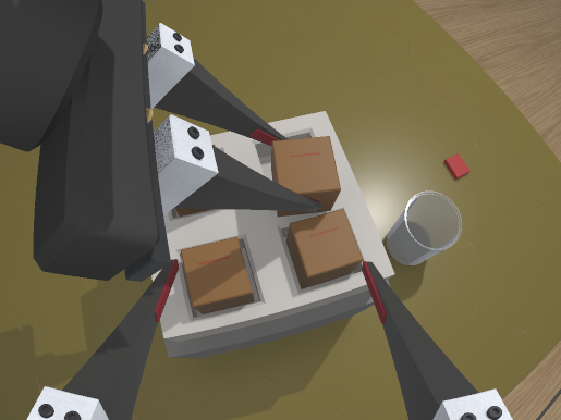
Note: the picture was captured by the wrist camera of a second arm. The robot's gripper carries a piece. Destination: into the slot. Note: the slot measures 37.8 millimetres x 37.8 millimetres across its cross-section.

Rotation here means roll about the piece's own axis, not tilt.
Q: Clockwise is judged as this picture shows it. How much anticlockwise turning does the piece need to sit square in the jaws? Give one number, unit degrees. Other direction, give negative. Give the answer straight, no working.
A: 9.4
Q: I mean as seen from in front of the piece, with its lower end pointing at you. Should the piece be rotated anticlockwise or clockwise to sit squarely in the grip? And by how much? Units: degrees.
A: 9.4° clockwise
